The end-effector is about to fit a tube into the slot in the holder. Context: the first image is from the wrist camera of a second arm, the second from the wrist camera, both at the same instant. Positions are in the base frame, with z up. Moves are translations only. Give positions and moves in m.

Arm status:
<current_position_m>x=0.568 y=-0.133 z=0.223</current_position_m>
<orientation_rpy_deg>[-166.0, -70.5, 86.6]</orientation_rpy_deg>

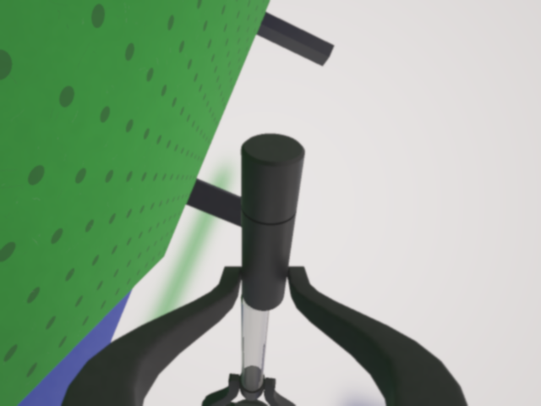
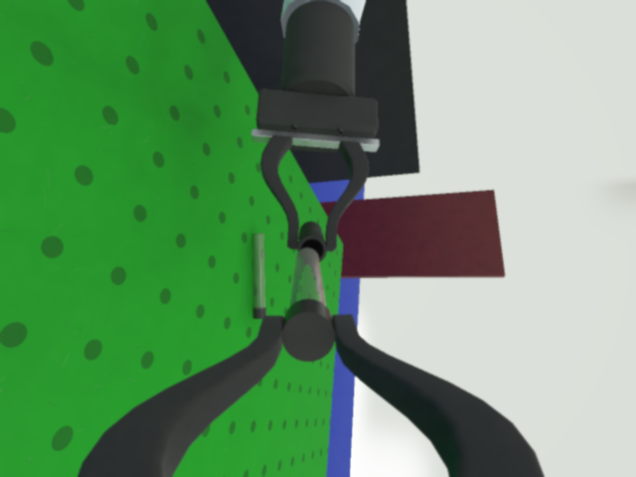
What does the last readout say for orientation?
[-166.0, -70.5, 86.6]
